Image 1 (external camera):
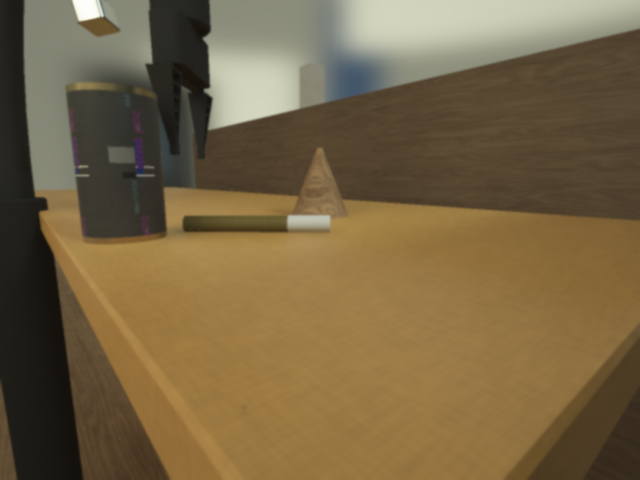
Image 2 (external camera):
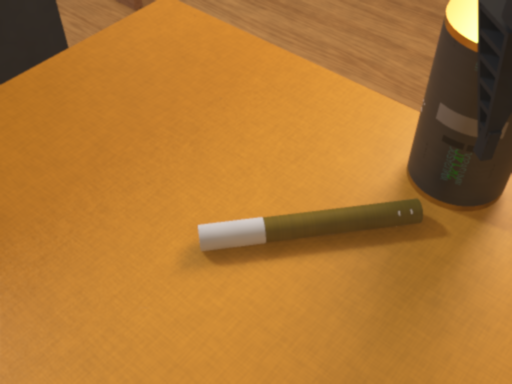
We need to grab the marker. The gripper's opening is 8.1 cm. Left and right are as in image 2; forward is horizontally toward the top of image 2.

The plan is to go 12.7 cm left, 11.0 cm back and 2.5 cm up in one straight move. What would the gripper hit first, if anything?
Nothing
